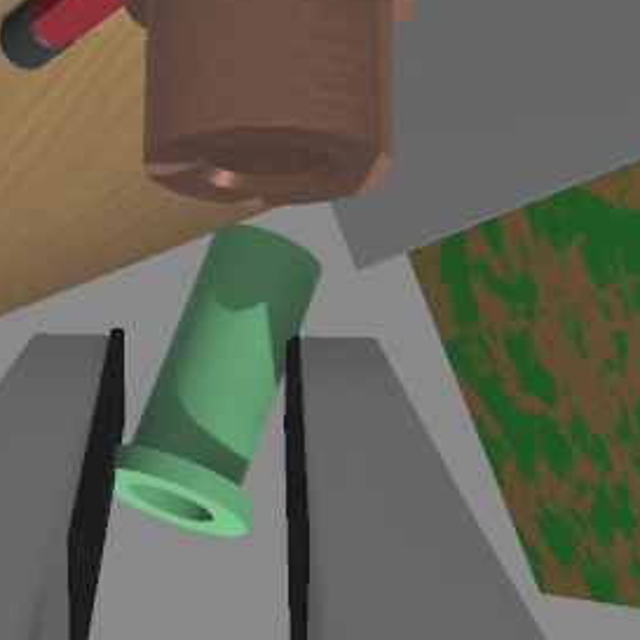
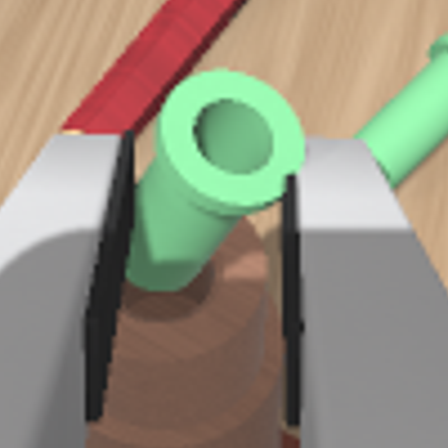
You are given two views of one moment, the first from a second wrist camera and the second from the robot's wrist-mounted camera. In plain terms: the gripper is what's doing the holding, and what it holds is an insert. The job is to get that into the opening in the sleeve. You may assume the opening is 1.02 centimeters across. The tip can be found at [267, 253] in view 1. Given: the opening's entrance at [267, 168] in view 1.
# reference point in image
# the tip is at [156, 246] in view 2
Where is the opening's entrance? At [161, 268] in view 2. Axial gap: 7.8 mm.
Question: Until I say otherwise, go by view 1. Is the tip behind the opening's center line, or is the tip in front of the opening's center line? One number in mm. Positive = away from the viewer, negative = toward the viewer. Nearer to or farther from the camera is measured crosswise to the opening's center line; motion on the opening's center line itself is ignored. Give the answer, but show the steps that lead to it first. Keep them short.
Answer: View 1: tip at [267, 253], opening at [267, 168]
View 2: tip at [156, 246], opening at [161, 268]
Let g be the gap along the axis, d the offset away from view 1's camera, and s the offset to the right in view 1
s ≈ 0.1 mm
In view 1 it looks 6.6 mm out along the axis: 0.95 g + 0.32 d = 6.6
In view 2 it looks 2.0 mm out along the axis: 0.53 g + 0.85 d + 0.07 s = 2.0
Solving: g = 7.8 mm, d = -2.5 mm
Answer: -2.5
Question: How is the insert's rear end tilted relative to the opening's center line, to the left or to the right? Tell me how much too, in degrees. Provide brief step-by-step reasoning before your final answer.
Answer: Tip at [267, 253]
20 mm back along its center line: [179, 481]
If it were straight, that would be at [264, 503]
The difference has a component of 84.8 px to the left
At about 13.02 px/mm, that's 84.8 / 13.02 = 6.5 mm
Its rear end leans asin(6.5 / 20) = 19° that way, so its tip points to the right
Answer: Left, 19°
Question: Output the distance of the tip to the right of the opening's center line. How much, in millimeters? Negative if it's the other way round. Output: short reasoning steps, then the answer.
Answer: Tip at [267, 253], opening at [267, 168]
Gap along the axis ≈ 7.8 mm
Pushed straight in, it lands at [269, 158]
Its miss has a component of 1.7 px to the right
Scale that way ≈ 12.43 px/mm
Offset = 1.7 / 12.43 = 0.1 mm
Answer: 0.1
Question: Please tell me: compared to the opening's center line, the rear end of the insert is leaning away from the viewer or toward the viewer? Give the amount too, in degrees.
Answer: Toward, 7°
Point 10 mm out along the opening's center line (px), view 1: [265, 287]
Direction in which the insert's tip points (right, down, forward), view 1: [0.35, -0.90, 0.27]
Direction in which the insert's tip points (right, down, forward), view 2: [-0.30, 0.42, 0.86]
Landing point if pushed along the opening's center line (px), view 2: [159, 290]
